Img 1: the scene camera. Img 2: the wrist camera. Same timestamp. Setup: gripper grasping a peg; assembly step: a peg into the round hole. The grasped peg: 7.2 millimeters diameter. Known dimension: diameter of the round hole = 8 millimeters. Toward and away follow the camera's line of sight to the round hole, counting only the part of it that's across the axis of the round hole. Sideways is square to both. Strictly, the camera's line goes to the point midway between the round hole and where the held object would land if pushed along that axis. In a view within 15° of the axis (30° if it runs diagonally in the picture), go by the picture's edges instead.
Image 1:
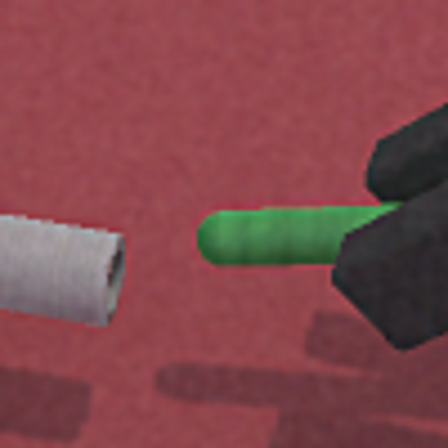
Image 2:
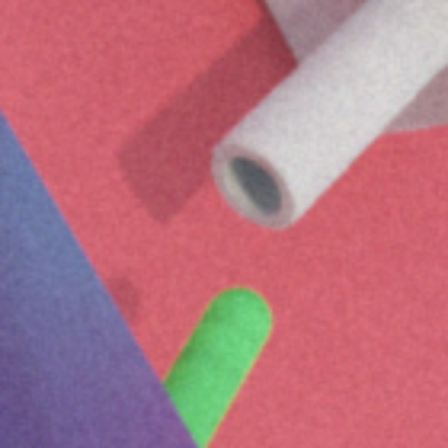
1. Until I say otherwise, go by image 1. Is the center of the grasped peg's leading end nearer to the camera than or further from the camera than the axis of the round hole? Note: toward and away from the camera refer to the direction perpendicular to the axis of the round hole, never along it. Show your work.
Image 1: tip at (196, 240), round hole at (115, 281)
Image 2: tip at (251, 296), round hole at (252, 186)
Let g be the gap along the axis, d the offset away from image 1's camera, and s the offset downward in image 1
s ≈ -6.9 mm
In image 1 it looks 9.3 mm out along the axis: 0.98 g + 0.18 d = 9.3
In image 2 it looks 8.4 mm out along the axis: 0.82 g + 0.53 d + 0.21 s = 8.4
Solving: g = 8.5 mm, d = 5.4 mm
Answer: Further
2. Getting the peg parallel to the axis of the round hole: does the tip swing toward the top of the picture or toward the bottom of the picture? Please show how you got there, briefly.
Tip at (196, 240)
10 mm back along its center line: (275, 237)
If it were straight, that would be at (274, 253)
The difference has a component of 15.6 px toward the top of the picture
At about 7.91 px/mm, that's 15.6 / 7.91 = 2.0 mm
Its back end leans asin(2.0 / 10) = 12° that way, so its tip points toward the bottom of the picture
Answer: Up
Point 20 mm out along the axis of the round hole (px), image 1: (272, 308)
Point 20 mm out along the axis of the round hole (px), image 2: (137, 301)
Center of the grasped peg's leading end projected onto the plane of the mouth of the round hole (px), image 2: (296, 249)
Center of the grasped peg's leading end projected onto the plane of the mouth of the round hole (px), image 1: (131, 229)
